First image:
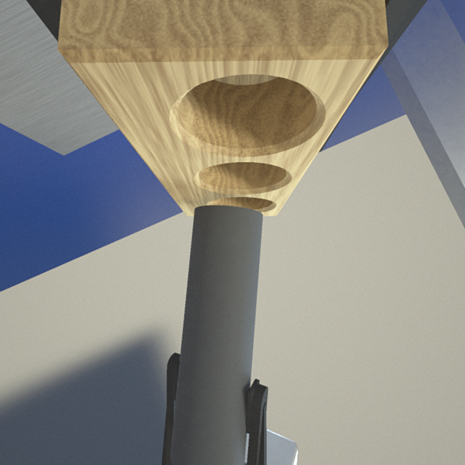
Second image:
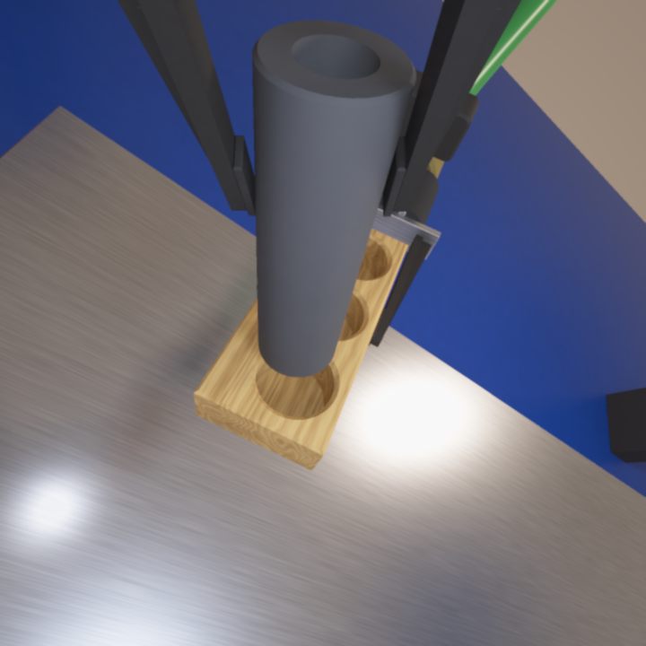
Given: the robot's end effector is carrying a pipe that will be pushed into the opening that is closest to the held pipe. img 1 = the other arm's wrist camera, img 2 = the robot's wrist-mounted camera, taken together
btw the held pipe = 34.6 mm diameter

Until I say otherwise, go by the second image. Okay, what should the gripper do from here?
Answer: Swing the pipe's tail end 5° right, pivoting on its tip. Shift the pipe 4.5 mm right and 13.3 mm closer to the camera. Then guide it straight in.
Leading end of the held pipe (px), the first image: (228, 212)
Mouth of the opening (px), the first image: (240, 206)
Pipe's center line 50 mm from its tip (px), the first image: (220, 313)
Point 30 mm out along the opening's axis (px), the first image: (240, 261)
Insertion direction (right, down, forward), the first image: [0.00, -0.99, 0.14]
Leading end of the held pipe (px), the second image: (297, 342)
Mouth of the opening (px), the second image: (296, 376)
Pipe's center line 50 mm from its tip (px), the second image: (307, 267)
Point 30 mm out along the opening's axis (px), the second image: (309, 342)
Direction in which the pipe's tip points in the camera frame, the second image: [-0.12, 0.54, 0.84]
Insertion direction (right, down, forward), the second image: [-0.21, 0.53, 0.82]
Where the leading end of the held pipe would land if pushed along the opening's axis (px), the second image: (295, 349)
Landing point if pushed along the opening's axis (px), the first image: (228, 200)
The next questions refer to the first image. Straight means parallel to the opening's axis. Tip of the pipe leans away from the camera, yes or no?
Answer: No
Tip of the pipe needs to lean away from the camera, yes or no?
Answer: Yes
